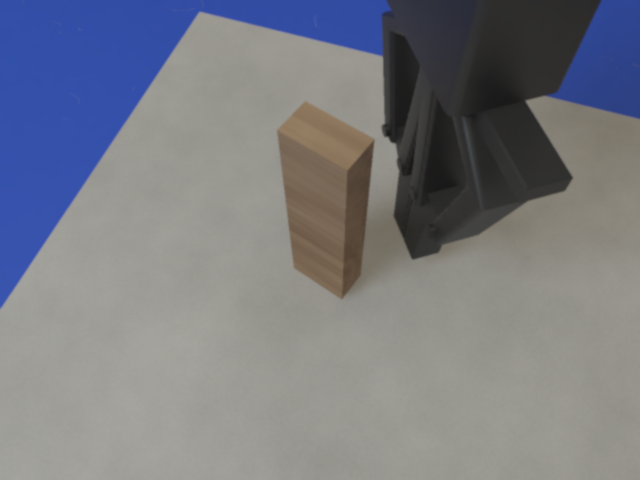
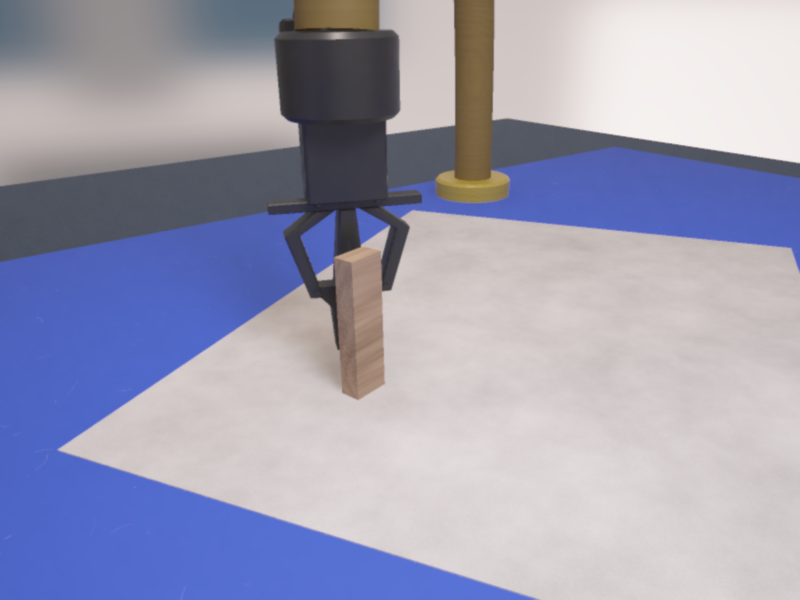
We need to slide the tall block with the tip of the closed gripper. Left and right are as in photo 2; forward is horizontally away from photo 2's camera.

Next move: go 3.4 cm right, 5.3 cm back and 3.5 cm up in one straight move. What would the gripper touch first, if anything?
The tall block
